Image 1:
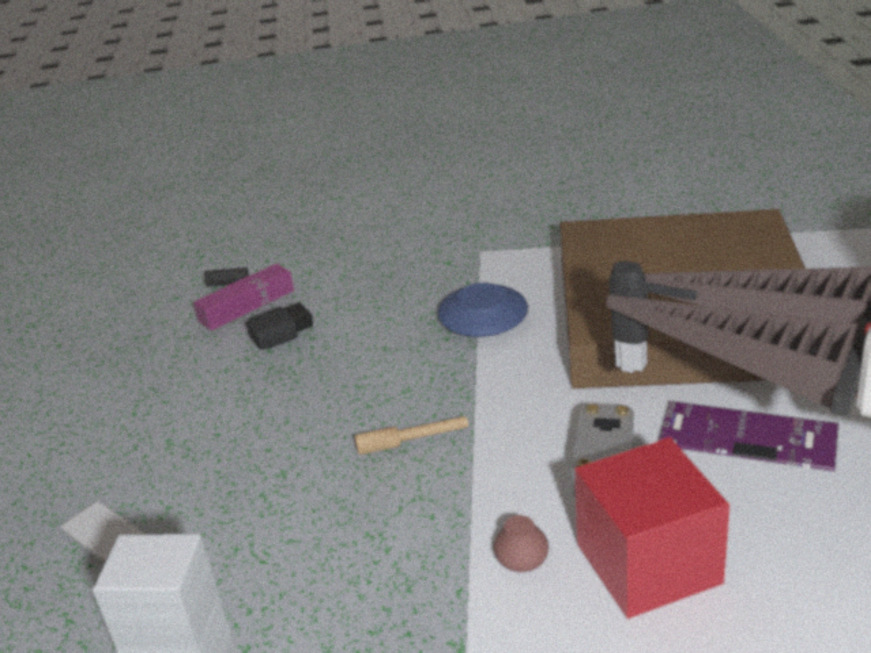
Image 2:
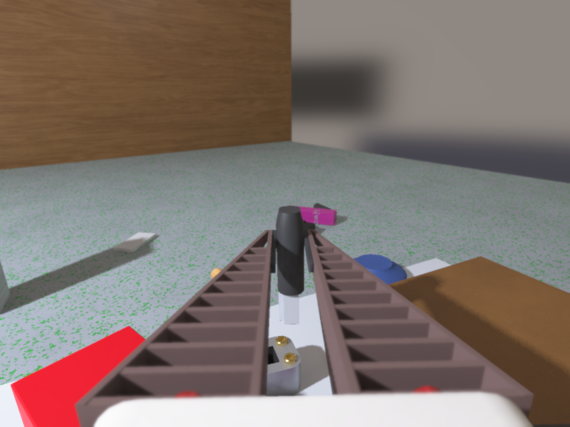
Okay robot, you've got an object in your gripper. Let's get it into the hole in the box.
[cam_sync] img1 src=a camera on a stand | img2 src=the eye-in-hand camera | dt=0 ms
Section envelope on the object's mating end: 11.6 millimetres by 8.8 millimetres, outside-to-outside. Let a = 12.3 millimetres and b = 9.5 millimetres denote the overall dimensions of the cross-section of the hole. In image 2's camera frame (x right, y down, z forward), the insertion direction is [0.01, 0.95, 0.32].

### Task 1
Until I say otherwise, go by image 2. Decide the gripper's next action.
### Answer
Tilt the object's rear end 2° toward the viewer, pivoting on its lower end. Roll it 17° anticlockwise, as seen from its rear end. Move the object 1.09 cm to the left and 0.80 cm away from the viewer. Then guide it straight in.
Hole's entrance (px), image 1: (606, 423)
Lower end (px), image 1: (631, 364)
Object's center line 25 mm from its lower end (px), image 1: (629, 318)
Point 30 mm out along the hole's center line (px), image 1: (606, 370)
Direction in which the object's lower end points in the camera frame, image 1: [0.14, 0.83, 0.54]
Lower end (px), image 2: (291, 317)
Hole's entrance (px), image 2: (269, 355)
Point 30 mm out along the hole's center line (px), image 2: (267, 303)
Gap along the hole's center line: 2.76 cm
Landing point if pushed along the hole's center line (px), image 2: (291, 366)
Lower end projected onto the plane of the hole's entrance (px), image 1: (631, 413)
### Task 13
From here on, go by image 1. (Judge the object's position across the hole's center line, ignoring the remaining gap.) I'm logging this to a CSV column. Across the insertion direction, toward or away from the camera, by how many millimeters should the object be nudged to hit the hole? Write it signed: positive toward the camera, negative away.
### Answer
7.4
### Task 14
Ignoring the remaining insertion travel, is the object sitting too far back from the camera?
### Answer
Yes.
